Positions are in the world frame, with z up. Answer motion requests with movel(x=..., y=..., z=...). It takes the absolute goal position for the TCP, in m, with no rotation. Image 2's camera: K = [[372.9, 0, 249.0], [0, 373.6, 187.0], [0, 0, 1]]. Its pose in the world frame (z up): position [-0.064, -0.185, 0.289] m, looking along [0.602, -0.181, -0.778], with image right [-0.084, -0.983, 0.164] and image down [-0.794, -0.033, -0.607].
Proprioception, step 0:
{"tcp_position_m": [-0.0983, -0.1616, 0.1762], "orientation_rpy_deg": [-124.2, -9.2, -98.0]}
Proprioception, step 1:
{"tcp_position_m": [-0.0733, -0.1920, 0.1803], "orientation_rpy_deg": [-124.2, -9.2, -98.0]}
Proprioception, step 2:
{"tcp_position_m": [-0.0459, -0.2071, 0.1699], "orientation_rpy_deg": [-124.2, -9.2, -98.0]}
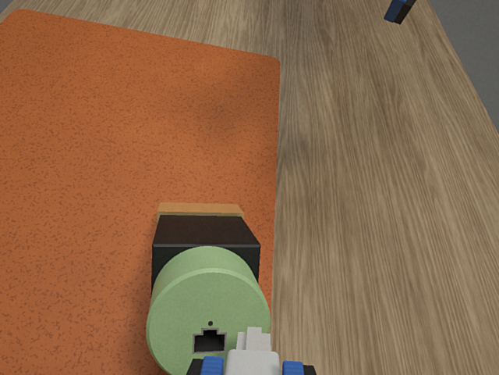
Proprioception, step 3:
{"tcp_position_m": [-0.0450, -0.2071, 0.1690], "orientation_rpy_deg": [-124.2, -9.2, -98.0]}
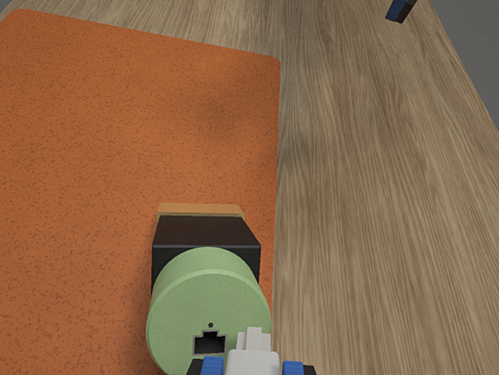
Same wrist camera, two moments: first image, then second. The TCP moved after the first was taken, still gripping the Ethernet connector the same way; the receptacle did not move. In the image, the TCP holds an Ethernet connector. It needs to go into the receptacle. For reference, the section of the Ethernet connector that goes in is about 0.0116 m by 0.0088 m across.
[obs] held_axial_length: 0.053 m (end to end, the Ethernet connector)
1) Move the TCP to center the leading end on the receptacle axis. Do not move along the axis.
movel(x=-0.0526, y=-0.1928, z=0.1612)
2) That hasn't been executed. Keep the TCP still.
movel(x=-0.0450, y=-0.2071, z=0.1690)
